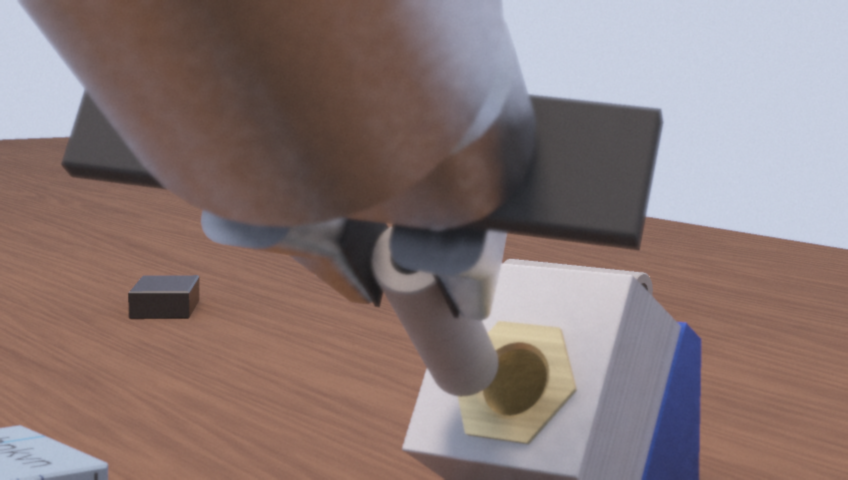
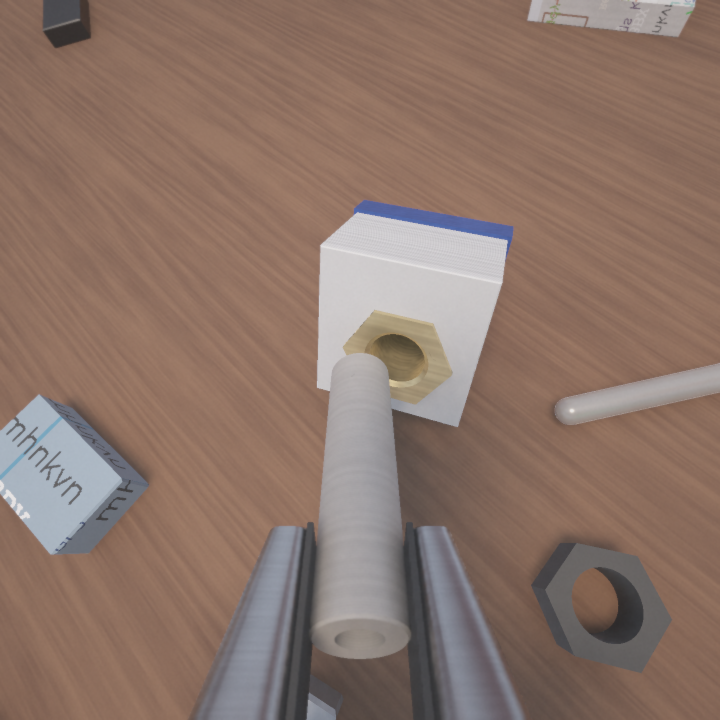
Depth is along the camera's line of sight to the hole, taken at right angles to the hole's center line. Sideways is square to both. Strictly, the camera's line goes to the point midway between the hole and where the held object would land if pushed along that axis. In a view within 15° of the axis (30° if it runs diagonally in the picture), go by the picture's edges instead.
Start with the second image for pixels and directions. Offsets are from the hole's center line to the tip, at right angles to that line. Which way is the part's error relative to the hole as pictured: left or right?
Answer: Left

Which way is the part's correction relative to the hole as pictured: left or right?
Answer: Right

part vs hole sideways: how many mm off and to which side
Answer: 6.8 mm, left

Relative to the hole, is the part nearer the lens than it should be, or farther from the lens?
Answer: Farther

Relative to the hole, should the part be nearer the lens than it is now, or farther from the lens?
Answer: Nearer

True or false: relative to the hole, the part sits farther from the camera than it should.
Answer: True

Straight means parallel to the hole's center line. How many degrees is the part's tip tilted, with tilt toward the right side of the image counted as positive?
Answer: -17°

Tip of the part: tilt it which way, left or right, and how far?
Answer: 17° to the right

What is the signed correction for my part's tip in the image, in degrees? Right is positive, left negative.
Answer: 17°
